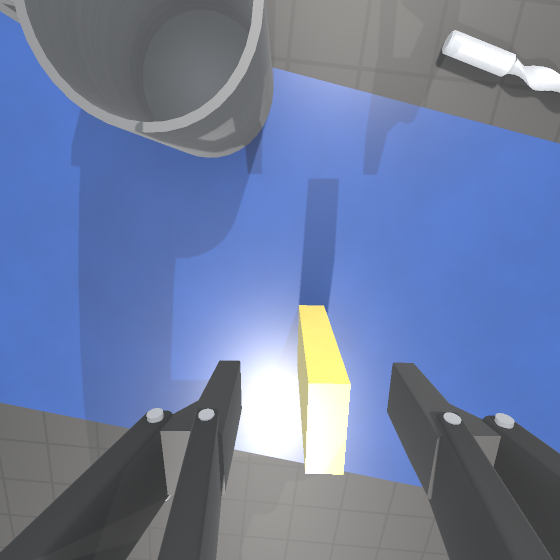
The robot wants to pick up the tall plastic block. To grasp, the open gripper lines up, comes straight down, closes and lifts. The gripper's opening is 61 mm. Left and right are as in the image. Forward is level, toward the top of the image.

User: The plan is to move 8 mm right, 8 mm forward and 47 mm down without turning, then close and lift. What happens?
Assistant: It slips out as the fingers close.
